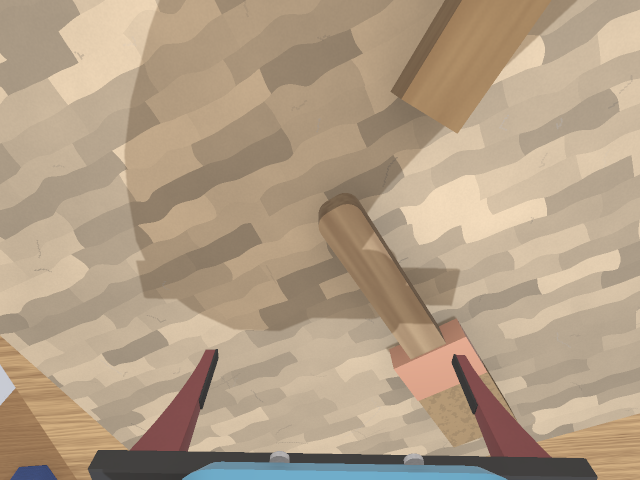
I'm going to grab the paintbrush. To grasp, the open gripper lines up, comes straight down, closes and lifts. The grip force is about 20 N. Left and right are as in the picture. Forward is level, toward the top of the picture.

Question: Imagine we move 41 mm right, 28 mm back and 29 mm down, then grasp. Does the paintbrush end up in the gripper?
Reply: Yes
